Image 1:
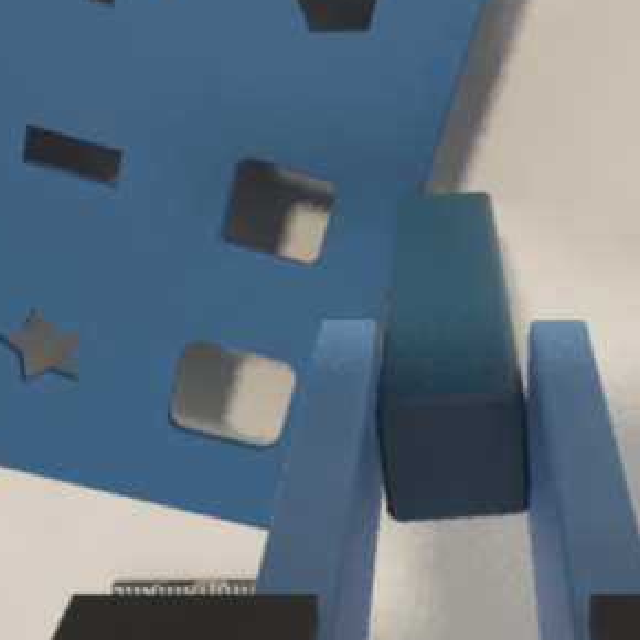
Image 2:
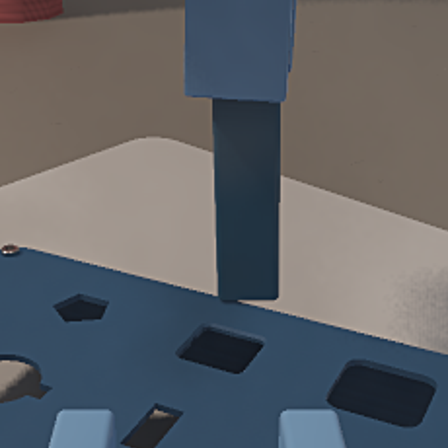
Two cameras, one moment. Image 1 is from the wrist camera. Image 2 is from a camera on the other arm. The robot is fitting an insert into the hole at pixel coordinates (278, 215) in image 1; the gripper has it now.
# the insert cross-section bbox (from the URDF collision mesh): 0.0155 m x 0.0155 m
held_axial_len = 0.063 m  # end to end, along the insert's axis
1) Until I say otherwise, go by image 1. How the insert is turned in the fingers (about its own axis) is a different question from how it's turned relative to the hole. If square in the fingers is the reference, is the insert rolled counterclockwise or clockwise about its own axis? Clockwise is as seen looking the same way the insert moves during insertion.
counterclockwise
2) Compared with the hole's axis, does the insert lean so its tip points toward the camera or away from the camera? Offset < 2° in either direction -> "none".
away
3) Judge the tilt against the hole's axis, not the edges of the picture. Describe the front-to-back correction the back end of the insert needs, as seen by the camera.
Leaning away from the camera
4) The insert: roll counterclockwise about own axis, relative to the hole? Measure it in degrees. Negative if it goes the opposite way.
21.7
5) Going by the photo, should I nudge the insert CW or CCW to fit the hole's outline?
Nudge it 21.7° CW.
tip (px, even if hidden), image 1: [447, 236]
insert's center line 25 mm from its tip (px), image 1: [449, 302]
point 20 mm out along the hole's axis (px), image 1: [254, 271]
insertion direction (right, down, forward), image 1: [0.00, -0.42, 0.91]
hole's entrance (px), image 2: [222, 347]
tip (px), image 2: [248, 287]
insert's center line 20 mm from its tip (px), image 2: [248, 216]
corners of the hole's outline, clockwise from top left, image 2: [205, 322], [267, 339], [239, 373], [175, 355]
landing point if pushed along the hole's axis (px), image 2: [248, 290]
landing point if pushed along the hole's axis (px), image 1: [447, 234]
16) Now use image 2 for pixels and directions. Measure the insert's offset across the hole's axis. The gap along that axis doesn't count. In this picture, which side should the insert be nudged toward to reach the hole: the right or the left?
It should be nudged toward the left.
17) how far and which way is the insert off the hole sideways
5.8 mm right
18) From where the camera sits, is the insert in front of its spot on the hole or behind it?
behind
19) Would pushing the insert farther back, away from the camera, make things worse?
Yes
